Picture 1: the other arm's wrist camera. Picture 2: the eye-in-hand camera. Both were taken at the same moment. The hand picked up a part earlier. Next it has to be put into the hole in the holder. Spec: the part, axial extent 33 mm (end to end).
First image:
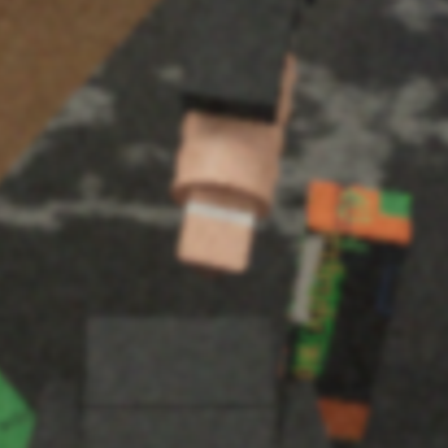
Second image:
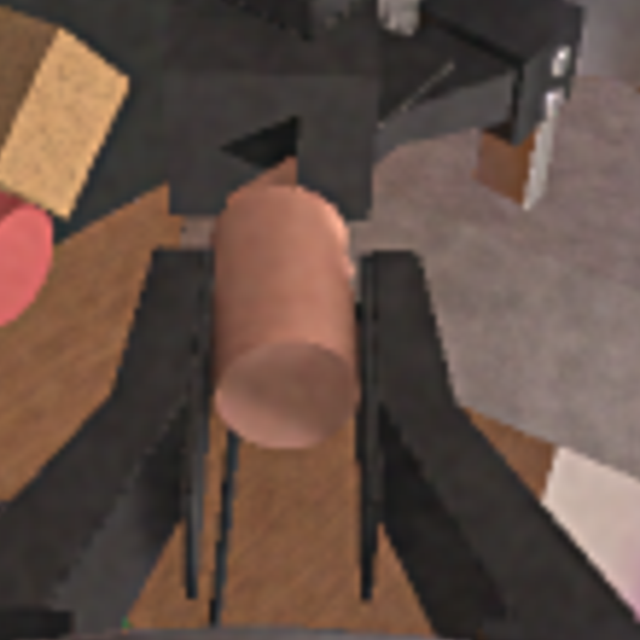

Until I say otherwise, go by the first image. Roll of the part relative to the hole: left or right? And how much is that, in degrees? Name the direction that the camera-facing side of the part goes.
Right, 6 deg
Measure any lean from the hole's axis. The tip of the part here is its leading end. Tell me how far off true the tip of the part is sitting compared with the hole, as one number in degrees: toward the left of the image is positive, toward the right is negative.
11°
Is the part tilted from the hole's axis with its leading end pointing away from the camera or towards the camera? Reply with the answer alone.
Away
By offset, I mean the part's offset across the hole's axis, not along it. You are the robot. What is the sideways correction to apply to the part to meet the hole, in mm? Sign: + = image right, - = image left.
-3.9 mm
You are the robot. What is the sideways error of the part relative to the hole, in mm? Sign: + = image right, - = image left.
+3.9 mm
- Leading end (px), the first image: x=208, y=269
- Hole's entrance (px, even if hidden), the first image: x=179, y=348
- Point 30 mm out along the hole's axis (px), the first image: x=179, y=143
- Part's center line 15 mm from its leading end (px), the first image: x=228, y=167
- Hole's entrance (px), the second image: x=270, y=149
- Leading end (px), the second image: x=274, y=190
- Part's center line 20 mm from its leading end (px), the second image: x=282, y=306
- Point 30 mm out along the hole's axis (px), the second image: x=261, y=353
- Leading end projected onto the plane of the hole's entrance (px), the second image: x=277, y=123
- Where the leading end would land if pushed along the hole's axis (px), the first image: x=209, y=346
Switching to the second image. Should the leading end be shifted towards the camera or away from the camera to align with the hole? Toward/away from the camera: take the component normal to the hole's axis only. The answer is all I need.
Away
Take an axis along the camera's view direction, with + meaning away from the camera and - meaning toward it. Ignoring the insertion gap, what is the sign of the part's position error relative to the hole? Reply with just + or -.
-
